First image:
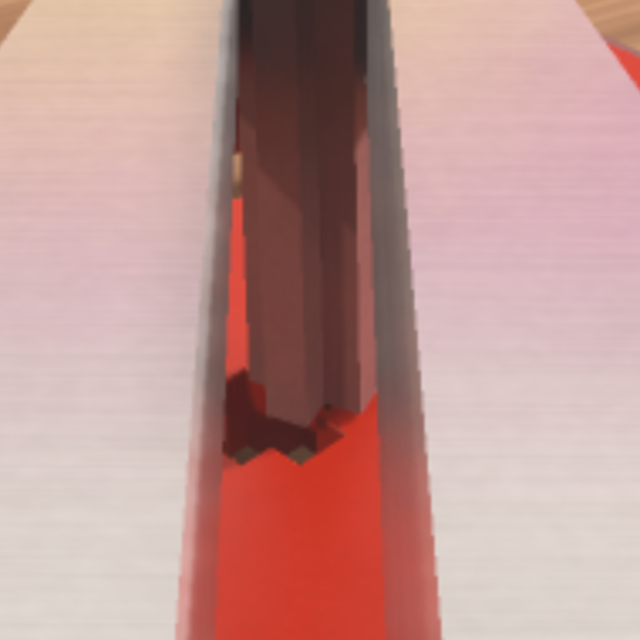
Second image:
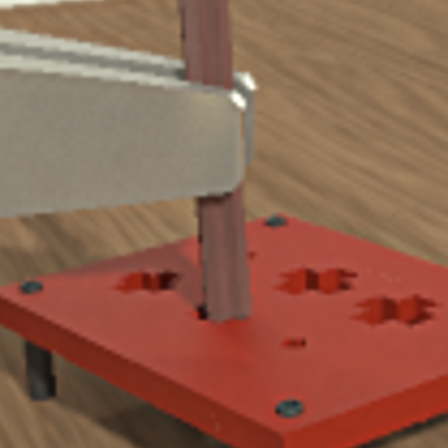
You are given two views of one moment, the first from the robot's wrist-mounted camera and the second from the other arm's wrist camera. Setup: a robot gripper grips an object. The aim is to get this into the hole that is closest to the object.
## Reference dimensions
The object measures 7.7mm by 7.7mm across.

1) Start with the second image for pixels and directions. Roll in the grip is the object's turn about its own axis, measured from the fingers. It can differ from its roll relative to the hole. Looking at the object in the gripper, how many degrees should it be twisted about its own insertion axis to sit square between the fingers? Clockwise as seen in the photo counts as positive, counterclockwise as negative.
-26°

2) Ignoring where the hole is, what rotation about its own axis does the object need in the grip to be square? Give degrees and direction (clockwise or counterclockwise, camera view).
26° counterclockwise

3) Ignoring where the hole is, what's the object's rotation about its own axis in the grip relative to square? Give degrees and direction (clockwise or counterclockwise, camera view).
26° clockwise

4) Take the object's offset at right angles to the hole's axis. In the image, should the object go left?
Yes

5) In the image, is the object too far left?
No

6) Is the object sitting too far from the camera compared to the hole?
No

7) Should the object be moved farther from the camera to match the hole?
Yes

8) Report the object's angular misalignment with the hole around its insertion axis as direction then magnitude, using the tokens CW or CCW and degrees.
CCW 19
